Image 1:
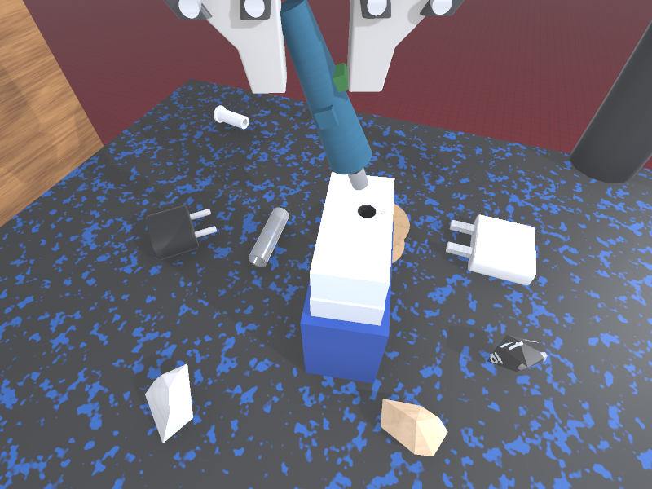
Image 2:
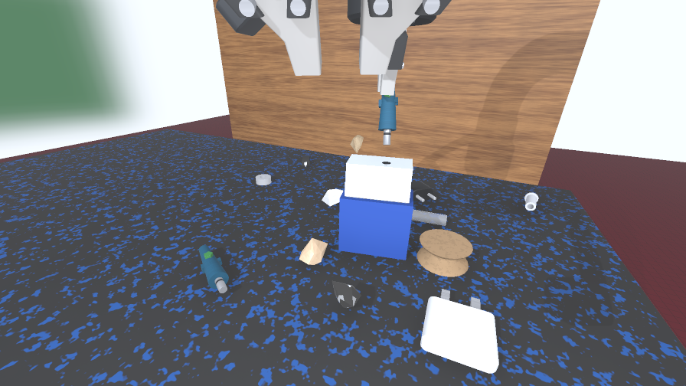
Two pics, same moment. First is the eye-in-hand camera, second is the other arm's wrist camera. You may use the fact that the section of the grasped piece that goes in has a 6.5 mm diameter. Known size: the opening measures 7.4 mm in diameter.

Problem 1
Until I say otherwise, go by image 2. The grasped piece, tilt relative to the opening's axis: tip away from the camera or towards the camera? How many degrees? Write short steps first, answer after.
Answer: If it were straight, the grasped piece would be seen about 75° from end-on
It's seen about 95° from end-on
Its top leans 95 - 75 = 20° away from the camera, so its tip points towards the camera
Answer: towards, 20°

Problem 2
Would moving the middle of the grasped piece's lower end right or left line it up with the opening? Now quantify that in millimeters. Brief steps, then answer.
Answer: Tip at (386, 144), opening at (386, 162)
Gap along the axis ≈ 15.6 mm
Pushed straight in, it lands at (385, 161)
Its miss has a component of 1.3 px left
Scale that way ≈ 1.11 px/mm
Offset = 1.3 / 1.11 = 1.2 mm
Answer: right, 1.2 mm

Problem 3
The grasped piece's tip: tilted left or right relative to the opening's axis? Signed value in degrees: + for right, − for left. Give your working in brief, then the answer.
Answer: Tip at (386, 144)
30 mm back along its center line: (387, 110)
If it were straight, that would be at (389, 110)
The difference has a component of 1.8 px left
At about 1.16 px/mm, that's 1.8 / 1.16 = 1.6 mm
Its top leans asin(1.6 / 30) = 3° that way, so its tip points right
Answer: 3

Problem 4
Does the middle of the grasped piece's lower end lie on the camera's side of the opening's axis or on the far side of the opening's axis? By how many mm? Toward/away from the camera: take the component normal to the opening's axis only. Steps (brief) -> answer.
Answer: Image 2: tip at (386, 144), opening at (386, 162)
Image 1: tip at (360, 184), opening at (366, 211)
Let g be the gap along the axis, d the offset away from image 2's camera, and s the offset to the right in image 2
s ≈ -1.2 mm
In image 2 it looks 16.0 mm out along the axis: 0.95 g + 0.31 d = 16.0
In image 1 it looks -3.7 mm across the axis (right is positive): -1.0 d - 0.05 s = -3.7
Solving: g = 15.6 mm, d = 3.8 mm
Answer: far side, 3.8 mm
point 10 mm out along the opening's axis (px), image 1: (369, 193)
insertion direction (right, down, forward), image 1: [0.01, 0.64, 0.77]
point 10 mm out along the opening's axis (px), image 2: (387, 152)
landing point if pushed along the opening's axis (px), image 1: (357, 212)

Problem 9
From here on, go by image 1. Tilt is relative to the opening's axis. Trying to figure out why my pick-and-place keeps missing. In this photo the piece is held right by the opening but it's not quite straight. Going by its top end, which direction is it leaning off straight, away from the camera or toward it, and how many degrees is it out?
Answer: Toward the camera, 4°

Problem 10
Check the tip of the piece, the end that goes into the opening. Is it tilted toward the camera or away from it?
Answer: Away from it
